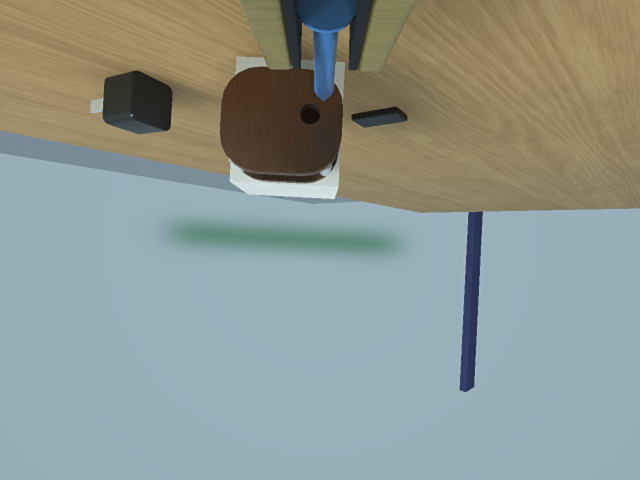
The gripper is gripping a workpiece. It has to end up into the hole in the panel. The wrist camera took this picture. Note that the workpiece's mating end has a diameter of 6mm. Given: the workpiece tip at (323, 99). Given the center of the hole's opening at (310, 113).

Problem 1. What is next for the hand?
Move the workpiece 4.9 mm left and 0.8 mm towards the camera. Then push it straight in.

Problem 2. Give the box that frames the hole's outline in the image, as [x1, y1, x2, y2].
[300, 103, 320, 124]

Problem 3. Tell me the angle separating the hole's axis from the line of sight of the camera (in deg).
19.2

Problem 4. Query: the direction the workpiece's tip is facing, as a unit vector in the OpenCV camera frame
[0.00, 0.01, 1.00]

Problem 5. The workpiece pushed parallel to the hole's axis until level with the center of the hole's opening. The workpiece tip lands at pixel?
(323, 111)

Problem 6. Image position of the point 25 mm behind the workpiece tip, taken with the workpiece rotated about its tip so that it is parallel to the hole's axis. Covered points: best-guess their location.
(324, 64)
